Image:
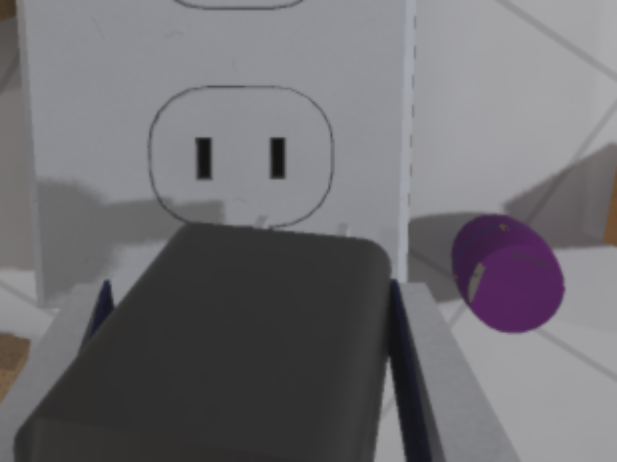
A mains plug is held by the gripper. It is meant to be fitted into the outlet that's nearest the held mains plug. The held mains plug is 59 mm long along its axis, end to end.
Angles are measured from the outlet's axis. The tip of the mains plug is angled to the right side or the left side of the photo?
It is angled to the right side.
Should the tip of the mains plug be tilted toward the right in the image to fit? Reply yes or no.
no
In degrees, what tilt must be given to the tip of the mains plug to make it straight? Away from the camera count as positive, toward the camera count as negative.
+2.3°
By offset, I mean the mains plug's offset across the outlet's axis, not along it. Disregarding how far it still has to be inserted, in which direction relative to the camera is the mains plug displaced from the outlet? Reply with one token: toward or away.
away
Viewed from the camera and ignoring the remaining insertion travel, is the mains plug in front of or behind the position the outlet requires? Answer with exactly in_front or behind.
behind
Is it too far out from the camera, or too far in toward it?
Too far out from the camera, 8.3 mm.
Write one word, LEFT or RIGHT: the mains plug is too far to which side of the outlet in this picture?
RIGHT
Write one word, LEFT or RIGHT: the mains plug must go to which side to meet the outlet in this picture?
LEFT
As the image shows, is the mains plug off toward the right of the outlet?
Yes
